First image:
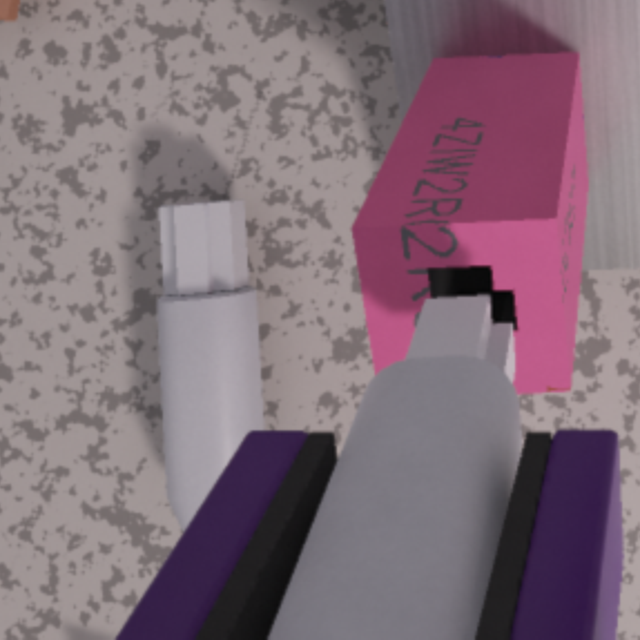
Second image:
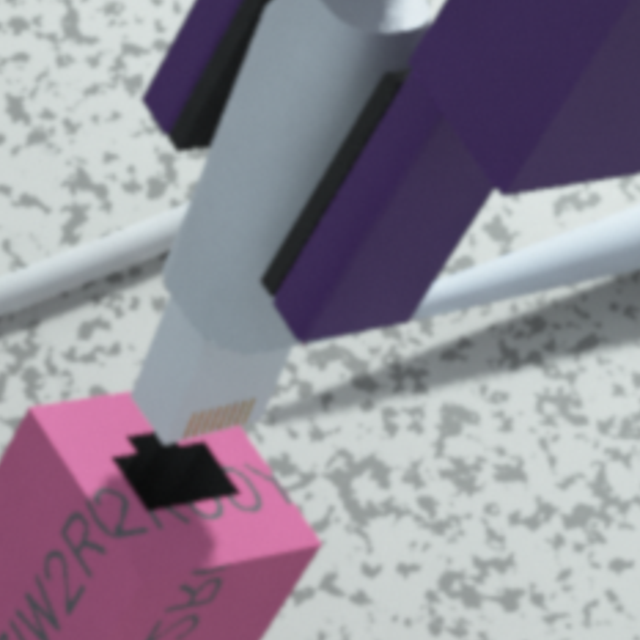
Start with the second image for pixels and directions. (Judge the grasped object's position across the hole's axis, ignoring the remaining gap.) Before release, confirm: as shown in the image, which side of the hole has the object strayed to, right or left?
Left
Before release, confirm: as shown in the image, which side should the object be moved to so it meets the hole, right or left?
Right
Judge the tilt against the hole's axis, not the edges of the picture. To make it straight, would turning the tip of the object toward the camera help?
Yes
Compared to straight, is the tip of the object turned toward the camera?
No
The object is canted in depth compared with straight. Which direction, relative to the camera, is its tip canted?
Away from the camera
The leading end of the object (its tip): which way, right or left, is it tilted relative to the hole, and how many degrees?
Right, 6.1°
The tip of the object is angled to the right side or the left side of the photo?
It is angled to the right side.
